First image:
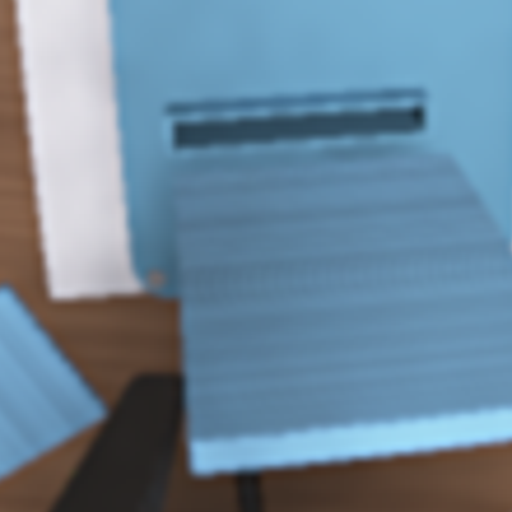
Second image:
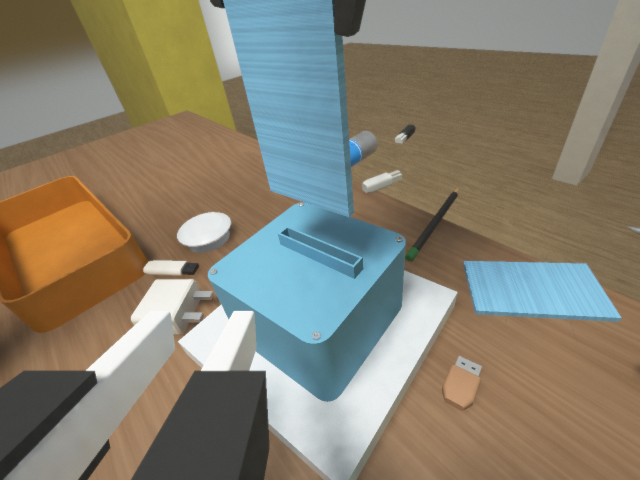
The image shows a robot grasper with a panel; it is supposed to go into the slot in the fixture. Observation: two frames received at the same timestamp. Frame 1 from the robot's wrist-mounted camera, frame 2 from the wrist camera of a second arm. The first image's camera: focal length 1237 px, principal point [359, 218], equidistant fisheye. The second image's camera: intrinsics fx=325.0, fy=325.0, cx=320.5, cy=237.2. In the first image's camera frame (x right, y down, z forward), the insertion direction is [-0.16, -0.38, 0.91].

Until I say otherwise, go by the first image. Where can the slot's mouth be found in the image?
[300, 127]

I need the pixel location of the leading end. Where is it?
[314, 173]

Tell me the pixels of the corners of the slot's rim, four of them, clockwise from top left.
[171, 122], [425, 105], [425, 133], [173, 150]

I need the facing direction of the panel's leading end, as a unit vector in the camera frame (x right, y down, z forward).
[-0.16, -0.38, 0.91]

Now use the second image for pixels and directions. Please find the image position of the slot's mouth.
[317, 244]

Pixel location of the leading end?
[309, 201]

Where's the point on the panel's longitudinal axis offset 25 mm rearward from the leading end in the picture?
[301, 156]

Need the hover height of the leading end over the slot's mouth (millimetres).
31

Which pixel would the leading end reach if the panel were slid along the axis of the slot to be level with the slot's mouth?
[316, 246]

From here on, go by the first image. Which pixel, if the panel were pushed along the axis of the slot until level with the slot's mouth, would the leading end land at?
[296, 121]

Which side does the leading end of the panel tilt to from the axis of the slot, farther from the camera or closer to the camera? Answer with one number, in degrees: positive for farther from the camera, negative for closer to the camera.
0

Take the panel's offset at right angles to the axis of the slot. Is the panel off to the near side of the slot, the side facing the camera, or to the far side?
near
